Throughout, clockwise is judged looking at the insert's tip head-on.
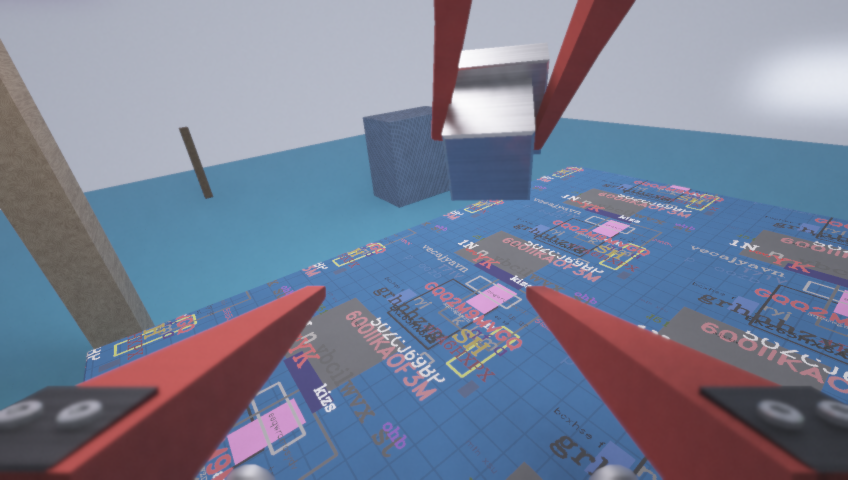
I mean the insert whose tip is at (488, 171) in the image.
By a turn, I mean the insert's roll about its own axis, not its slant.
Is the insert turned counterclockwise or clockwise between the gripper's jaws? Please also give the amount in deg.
16 deg counterclockwise
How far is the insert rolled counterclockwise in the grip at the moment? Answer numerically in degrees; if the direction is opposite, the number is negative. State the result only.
16
